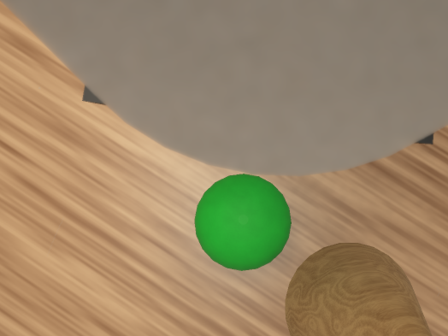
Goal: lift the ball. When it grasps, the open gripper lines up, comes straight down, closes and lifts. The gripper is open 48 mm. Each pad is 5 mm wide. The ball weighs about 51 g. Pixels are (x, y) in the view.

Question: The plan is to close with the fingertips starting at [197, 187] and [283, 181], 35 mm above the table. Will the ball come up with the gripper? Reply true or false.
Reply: false
